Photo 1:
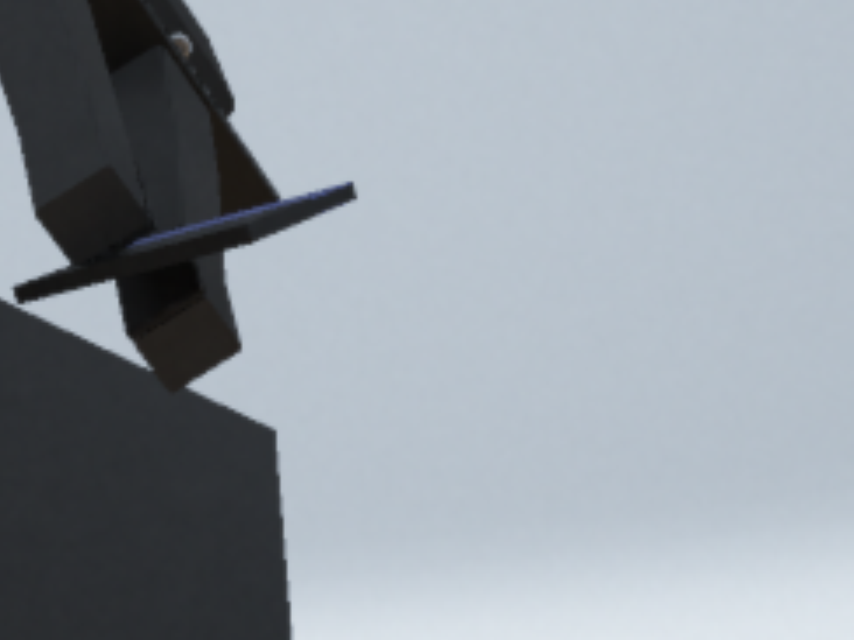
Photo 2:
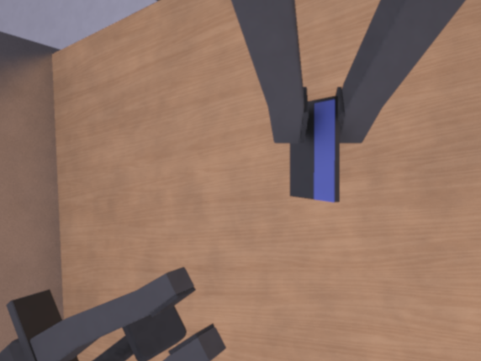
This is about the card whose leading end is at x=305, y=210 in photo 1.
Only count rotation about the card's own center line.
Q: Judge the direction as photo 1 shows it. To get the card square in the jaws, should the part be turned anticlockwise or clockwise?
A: anticlockwise
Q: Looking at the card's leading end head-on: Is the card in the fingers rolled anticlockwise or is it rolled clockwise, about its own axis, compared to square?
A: clockwise
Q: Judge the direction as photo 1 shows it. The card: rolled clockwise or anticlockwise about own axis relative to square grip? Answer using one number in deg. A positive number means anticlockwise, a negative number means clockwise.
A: -31
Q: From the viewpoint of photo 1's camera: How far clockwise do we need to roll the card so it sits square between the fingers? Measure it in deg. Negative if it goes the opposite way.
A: -31
